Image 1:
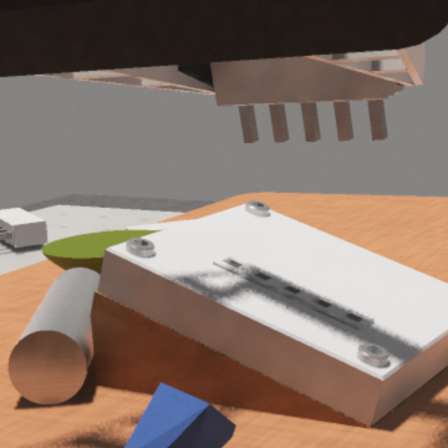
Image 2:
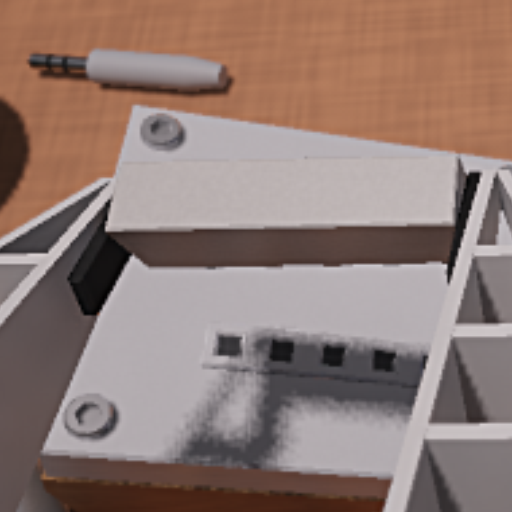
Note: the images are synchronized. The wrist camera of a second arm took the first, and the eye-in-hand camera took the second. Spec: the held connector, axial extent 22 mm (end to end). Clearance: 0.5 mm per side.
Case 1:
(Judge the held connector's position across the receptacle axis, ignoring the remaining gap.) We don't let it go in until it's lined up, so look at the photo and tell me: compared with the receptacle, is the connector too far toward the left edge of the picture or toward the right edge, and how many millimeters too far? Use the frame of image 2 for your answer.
Toward the left edge, 3 mm
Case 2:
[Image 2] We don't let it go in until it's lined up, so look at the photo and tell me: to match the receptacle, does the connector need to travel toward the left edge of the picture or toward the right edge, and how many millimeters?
Toward the right edge, 3 mm
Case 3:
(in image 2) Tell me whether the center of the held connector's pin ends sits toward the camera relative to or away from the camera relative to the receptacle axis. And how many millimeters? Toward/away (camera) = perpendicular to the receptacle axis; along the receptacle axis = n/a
1 mm toward
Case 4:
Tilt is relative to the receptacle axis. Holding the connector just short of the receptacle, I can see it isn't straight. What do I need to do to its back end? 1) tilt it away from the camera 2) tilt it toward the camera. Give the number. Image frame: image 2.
1
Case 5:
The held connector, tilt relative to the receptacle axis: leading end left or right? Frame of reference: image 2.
right
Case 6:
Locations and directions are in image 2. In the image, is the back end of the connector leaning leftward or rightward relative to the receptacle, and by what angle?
Leftward, 19°
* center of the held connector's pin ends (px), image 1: (313, 140)
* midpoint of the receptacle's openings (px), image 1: (292, 288)
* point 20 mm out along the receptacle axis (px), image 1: (312, 205)
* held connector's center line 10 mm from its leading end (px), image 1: (307, 94)
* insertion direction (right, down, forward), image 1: [-0.22, 0.92, 0.32]
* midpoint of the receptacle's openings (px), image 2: (334, 354)
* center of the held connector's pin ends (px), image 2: (333, 258)
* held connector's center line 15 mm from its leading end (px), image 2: (300, 215)
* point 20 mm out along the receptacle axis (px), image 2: (347, 302)
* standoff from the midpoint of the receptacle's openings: 34 mm
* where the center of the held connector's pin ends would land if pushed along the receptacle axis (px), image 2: (313, 354)
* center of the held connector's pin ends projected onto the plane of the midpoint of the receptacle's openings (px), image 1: (279, 283)
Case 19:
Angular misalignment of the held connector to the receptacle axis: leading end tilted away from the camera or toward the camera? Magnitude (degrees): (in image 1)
3 degrees toward
